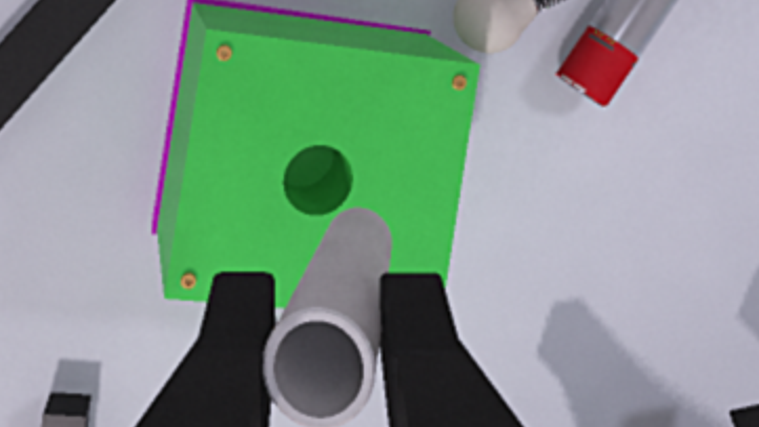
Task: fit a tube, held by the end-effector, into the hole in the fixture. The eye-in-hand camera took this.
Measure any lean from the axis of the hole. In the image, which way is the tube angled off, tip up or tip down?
Tip down
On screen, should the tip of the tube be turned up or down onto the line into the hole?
up
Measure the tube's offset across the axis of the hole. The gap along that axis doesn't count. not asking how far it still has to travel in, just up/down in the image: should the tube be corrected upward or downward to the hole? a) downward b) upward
a
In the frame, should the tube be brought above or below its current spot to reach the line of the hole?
Below
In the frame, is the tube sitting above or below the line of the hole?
Above
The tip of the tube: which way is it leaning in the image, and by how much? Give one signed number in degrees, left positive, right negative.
-17°
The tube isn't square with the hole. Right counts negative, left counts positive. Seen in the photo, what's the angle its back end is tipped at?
17°
